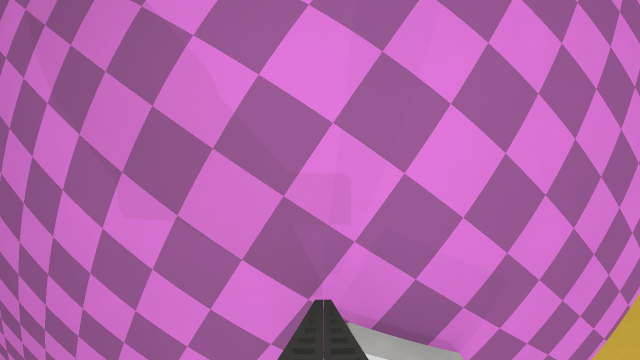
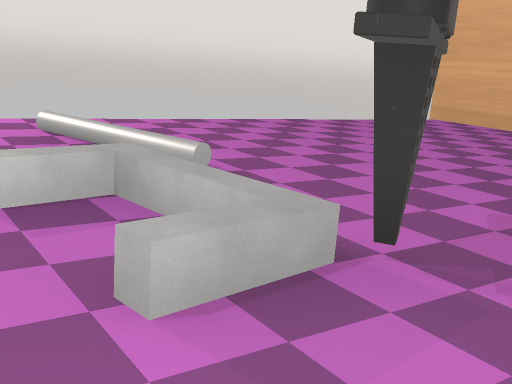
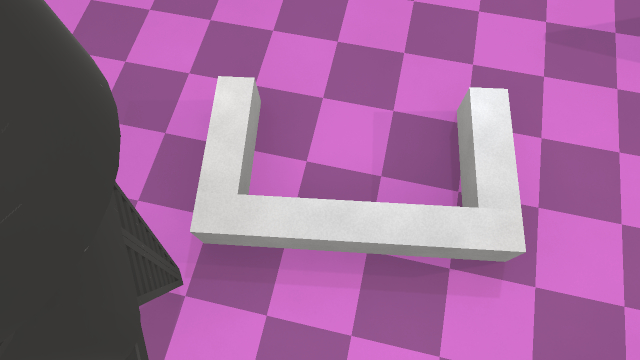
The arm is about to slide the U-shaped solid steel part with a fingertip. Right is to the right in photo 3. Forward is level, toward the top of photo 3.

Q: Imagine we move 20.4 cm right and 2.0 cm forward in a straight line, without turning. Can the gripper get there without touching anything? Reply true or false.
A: false
